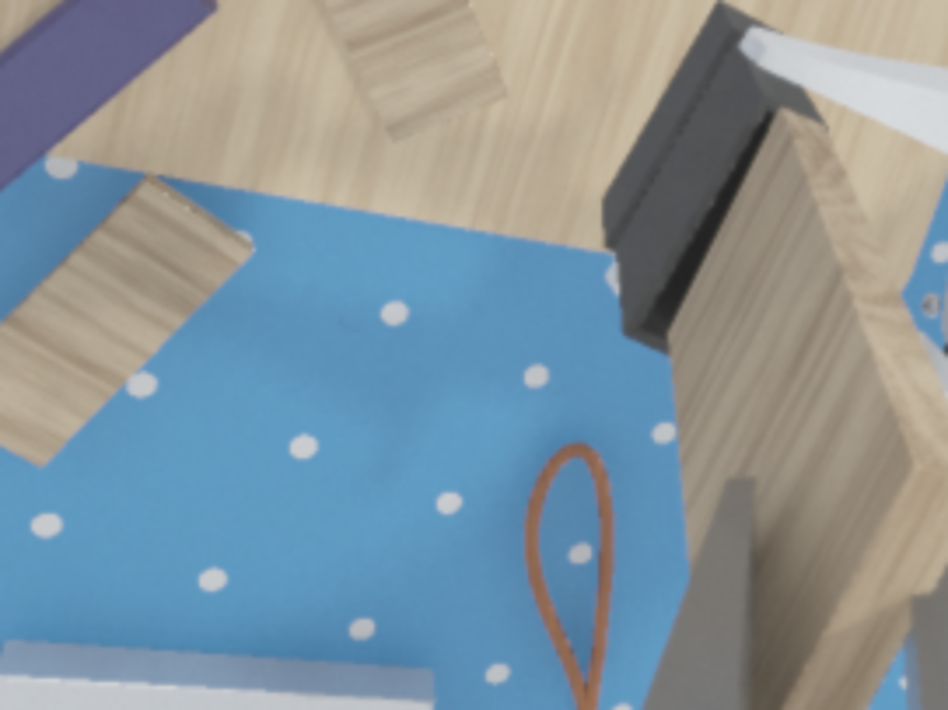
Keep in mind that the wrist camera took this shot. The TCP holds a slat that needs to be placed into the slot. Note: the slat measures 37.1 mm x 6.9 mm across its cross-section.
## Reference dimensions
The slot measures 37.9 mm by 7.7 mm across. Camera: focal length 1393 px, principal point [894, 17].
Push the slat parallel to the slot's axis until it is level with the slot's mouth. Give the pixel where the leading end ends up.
[738, 209]
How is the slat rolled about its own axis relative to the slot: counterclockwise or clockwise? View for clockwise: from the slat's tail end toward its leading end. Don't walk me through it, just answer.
Counterclockwise
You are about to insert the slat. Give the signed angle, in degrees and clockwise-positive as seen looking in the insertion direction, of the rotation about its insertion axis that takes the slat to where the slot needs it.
+5°
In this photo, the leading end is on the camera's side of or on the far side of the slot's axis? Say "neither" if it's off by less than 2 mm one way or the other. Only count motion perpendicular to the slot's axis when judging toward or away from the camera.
Camera's side
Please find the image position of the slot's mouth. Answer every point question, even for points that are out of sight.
[726, 232]
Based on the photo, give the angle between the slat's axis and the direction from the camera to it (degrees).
24°
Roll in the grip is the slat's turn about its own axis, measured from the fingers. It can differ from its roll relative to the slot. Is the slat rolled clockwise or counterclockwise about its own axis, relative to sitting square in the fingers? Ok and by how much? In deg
Clockwise, 26°
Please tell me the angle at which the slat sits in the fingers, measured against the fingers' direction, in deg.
9°
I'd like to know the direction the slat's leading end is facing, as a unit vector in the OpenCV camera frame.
[-0.20, -0.26, 0.95]
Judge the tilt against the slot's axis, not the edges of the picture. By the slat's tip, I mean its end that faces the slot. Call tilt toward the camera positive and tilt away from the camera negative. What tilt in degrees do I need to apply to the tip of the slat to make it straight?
-3°
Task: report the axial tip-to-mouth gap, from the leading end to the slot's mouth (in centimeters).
0.90 cm
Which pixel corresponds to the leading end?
[745, 230]
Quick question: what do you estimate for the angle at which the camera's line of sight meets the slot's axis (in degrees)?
21°
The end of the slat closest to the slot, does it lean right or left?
It leans right.
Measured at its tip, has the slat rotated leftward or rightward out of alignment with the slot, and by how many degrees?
Rightward, 2°
